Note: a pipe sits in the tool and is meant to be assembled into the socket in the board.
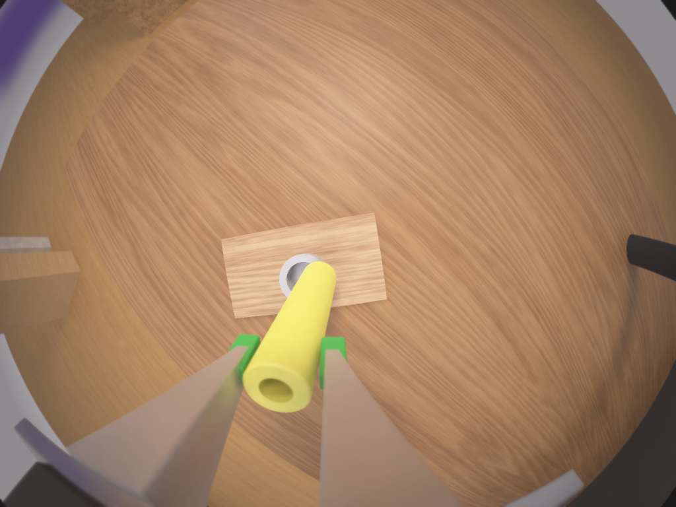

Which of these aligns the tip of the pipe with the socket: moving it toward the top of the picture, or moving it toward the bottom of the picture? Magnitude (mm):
3 mm down
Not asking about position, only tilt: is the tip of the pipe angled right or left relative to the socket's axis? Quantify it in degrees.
2 deg right
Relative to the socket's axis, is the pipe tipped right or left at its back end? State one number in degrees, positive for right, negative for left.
-2
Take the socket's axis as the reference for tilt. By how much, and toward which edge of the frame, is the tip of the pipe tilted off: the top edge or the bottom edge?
13° toward the top edge
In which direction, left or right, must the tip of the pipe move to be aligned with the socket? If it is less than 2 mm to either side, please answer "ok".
Left
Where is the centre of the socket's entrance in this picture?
(303, 279)
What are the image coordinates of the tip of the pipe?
(319, 277)
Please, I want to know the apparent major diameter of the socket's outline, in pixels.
36
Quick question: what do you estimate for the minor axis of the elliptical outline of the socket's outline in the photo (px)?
34
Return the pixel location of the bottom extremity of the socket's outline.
(304, 297)
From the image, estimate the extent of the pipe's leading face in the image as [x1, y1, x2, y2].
[302, 261, 336, 293]
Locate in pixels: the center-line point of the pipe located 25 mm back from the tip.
(313, 292)
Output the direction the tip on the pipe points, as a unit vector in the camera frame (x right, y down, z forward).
[0.08, -0.26, 0.96]
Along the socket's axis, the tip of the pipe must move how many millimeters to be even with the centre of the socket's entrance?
Unclear from nearly end-on: about 6 to 27 mm. A look from the side would settle it.
